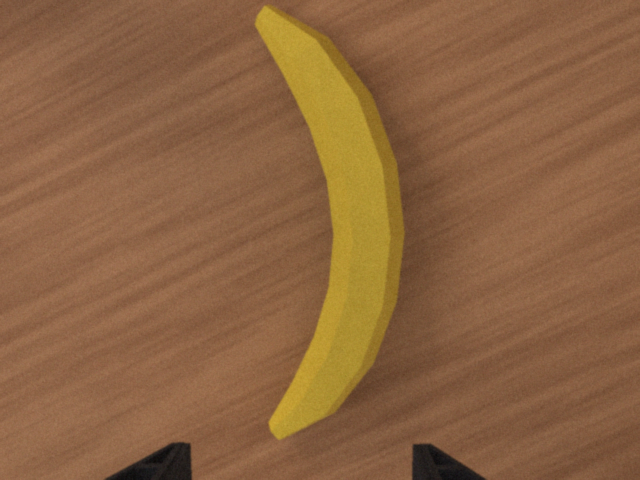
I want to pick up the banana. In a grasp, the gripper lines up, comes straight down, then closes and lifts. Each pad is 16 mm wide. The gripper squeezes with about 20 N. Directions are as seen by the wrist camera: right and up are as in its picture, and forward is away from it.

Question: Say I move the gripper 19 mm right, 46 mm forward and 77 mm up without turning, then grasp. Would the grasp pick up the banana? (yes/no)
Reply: yes

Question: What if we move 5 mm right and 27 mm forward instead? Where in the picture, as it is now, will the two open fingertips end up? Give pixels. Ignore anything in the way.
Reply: (223, 433) and (411, 434)

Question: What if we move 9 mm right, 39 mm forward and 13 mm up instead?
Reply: (239, 387) and (415, 388)
